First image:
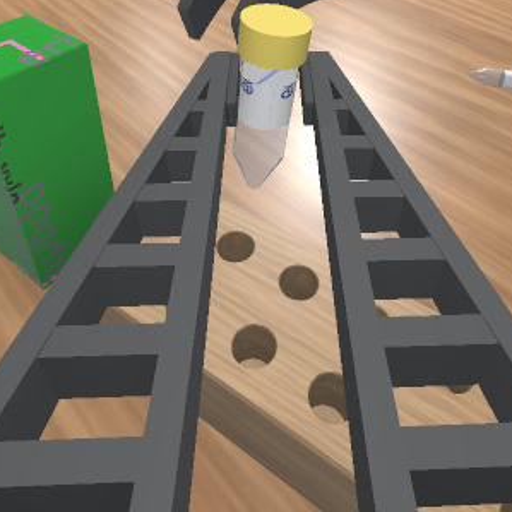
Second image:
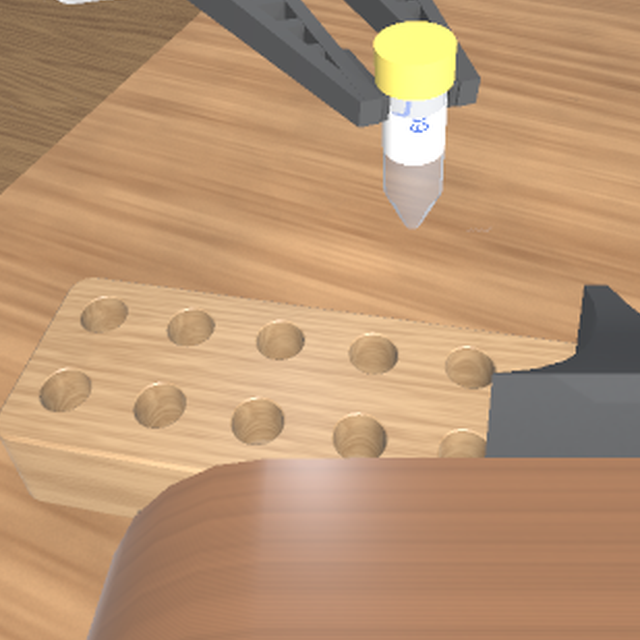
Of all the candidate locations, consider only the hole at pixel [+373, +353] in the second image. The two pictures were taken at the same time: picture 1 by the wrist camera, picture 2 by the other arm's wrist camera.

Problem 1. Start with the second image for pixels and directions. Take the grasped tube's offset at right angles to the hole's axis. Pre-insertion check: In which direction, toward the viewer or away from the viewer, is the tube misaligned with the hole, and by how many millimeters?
Toward the viewer, 7 mm

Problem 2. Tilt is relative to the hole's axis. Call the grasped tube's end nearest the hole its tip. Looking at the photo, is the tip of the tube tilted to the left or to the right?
To the right.

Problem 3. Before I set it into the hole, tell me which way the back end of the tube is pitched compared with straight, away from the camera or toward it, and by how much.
Toward the camera by 2.3°

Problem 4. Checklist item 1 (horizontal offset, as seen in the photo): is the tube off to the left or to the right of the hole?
Right

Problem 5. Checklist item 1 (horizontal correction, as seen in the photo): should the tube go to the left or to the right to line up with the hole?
Left

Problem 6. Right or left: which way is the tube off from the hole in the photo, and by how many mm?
Right, 6 mm
